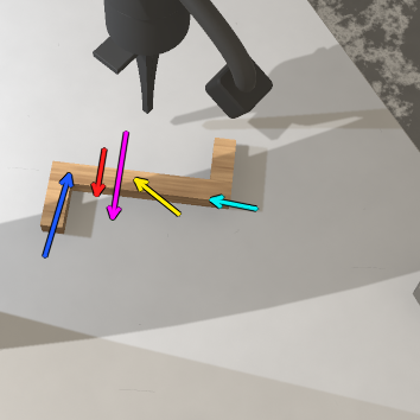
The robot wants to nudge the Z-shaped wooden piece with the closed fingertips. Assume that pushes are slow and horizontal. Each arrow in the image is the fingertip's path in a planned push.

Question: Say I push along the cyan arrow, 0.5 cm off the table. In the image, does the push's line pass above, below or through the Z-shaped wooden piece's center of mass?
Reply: Through it

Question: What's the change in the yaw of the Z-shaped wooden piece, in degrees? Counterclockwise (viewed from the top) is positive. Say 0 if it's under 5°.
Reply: 0
